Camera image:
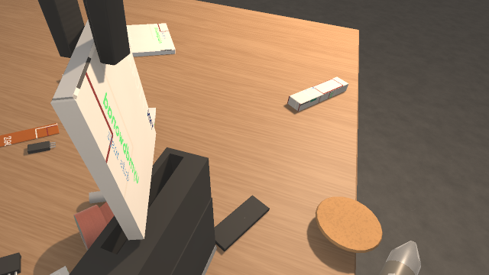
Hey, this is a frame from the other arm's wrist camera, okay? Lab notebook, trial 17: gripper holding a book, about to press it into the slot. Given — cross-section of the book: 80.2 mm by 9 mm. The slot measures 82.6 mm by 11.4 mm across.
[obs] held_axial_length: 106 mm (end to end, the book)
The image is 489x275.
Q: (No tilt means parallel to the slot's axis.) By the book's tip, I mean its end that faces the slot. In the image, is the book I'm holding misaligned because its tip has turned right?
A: Yes
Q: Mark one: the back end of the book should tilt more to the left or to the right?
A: right
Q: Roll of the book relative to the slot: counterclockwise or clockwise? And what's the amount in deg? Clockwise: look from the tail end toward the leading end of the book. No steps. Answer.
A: counterclockwise, 24°
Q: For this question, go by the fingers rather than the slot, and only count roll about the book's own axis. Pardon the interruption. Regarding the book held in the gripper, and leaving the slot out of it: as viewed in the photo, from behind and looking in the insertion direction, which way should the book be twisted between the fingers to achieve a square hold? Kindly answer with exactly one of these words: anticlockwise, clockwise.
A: clockwise
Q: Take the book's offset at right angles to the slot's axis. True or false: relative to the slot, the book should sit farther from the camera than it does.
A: False
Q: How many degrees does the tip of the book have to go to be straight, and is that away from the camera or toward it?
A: 7°, toward the camera
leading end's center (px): (144,180)
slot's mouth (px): (147,196)
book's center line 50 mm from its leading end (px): (123,127)
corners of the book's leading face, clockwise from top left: (145,135), (155,134), (143,239), (130,240)
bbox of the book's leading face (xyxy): [130, 134, 155, 240]
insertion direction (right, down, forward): [0.07, 0.80, 0.60]
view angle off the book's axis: 38°
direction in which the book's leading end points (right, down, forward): [0.12, 0.70, 0.70]
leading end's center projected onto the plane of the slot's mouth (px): (146,188)
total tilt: 9°
